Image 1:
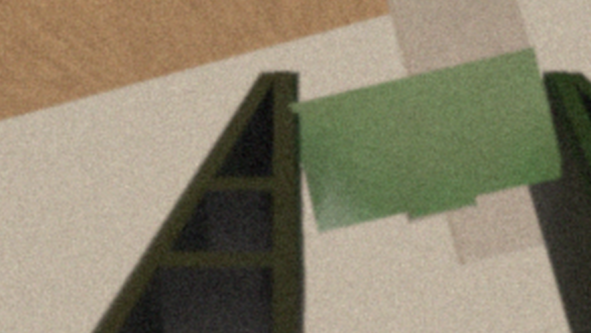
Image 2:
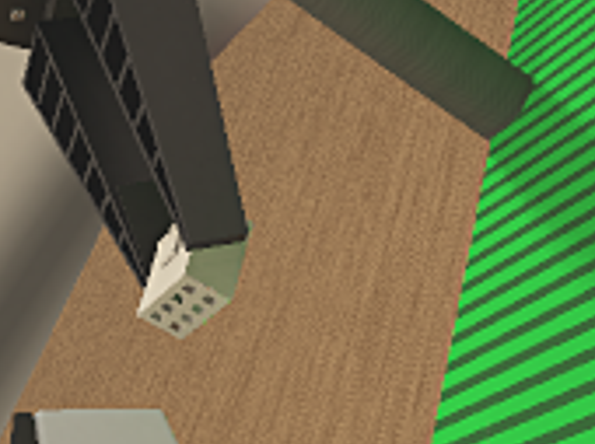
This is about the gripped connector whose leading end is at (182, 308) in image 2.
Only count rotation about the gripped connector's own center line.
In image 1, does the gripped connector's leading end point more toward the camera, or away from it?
away

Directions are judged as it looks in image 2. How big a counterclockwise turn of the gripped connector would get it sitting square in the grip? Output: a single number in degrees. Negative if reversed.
13

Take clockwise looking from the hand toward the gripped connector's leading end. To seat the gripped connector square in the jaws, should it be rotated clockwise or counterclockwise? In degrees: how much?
clockwise, 13°

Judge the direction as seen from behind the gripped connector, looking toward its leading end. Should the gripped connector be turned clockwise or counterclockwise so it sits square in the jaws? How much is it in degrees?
clockwise, 13°

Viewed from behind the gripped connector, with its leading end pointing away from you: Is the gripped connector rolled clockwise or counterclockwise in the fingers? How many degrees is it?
counterclockwise, 13°
